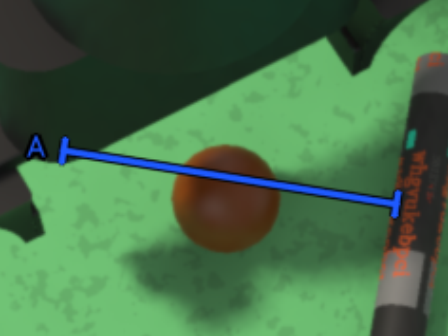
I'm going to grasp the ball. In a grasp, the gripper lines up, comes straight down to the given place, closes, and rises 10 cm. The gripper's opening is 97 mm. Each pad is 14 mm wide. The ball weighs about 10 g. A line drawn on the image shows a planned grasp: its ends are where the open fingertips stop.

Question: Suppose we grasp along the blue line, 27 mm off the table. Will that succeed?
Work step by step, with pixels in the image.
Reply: Open fingertips: (63, 150) and (396, 204)
Way in: clear.
The fingers overlap it by 5 mm from their tips.
They meet a corner or a slope.
That's too steep for friction to hold.
Answer: No.
